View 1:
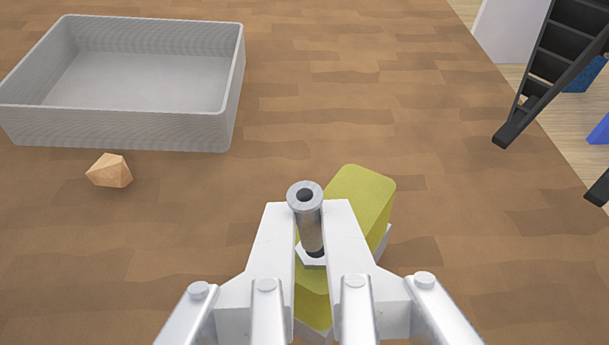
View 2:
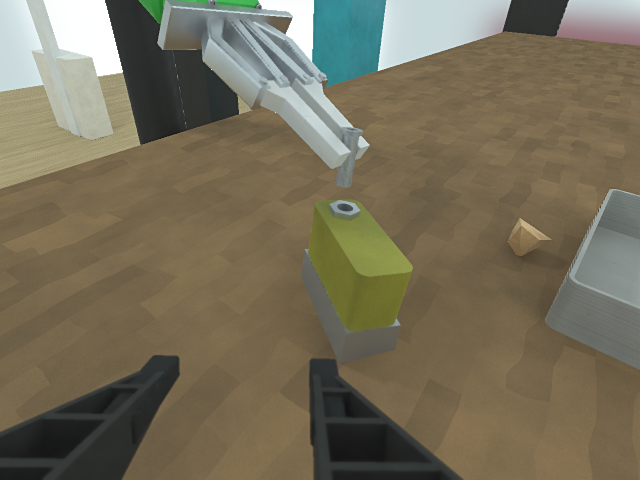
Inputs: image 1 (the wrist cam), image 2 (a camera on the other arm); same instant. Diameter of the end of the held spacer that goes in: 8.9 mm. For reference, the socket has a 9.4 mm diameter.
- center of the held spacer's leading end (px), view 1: (312, 242)
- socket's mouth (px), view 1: (316, 248)
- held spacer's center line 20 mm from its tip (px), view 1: (307, 212)
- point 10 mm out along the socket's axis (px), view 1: (316, 234)
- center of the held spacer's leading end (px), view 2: (343, 184)
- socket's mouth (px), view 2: (345, 207)
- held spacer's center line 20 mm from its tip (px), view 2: (348, 149)
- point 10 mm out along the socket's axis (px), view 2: (347, 191)
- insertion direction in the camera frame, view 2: [-0.12, 0.82, 0.56]
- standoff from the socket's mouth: 11.8 mm
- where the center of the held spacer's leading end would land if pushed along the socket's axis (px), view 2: (339, 203)
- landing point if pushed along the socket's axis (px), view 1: (312, 258)
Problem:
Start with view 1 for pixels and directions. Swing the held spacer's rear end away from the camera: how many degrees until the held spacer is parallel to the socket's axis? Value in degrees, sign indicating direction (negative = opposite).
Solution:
4.4
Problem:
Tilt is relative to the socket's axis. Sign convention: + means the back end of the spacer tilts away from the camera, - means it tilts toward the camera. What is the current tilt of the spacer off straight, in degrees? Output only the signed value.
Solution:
-4.4
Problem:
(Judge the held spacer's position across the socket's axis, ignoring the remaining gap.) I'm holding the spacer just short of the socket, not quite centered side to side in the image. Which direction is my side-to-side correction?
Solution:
Rightward.
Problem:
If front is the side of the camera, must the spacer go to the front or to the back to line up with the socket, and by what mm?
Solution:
To the back, 4.8 mm.
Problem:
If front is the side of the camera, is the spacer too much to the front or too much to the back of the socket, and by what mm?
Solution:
Too much to the front, 4.8 mm.
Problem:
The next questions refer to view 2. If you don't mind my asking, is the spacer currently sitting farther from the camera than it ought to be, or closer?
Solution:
farther
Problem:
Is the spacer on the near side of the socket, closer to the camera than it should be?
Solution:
No
